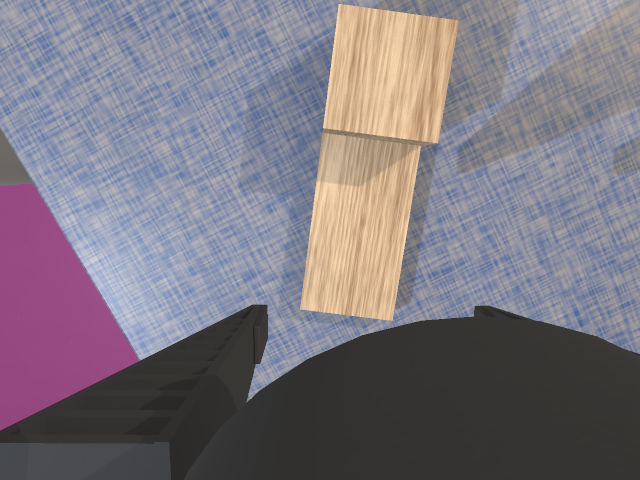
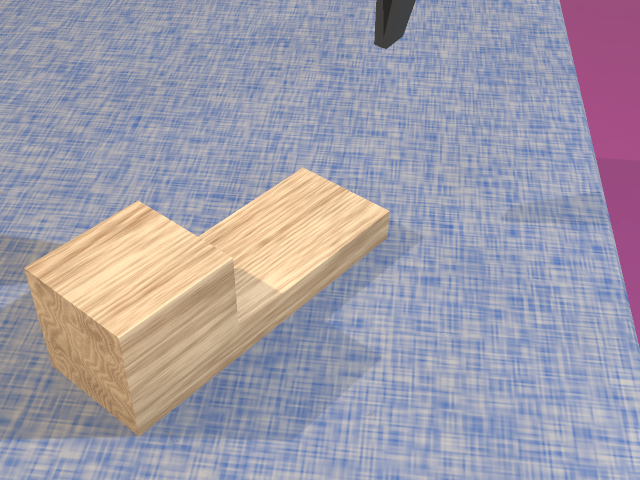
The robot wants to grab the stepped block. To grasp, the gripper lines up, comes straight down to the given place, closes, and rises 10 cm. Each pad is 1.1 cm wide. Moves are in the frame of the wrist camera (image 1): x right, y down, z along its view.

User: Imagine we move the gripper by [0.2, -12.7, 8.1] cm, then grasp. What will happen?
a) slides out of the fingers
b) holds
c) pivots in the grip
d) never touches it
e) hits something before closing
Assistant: e

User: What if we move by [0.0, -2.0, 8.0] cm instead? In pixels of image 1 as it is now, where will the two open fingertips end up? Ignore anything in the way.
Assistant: [286, 252] and [419, 253]

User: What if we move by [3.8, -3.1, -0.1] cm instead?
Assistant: [385, 223] and [591, 224]

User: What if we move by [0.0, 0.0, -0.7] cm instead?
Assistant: [265, 325] and [481, 326]

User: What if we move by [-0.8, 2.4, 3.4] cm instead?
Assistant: [256, 367] and [423, 368]

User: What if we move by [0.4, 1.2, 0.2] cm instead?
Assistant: [281, 357] and [484, 358]

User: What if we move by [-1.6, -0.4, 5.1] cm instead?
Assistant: [243, 292] and [396, 292]

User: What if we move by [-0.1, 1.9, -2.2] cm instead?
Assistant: [255, 406] and [495, 407]

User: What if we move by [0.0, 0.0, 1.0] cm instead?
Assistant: [271, 315] and [463, 316]
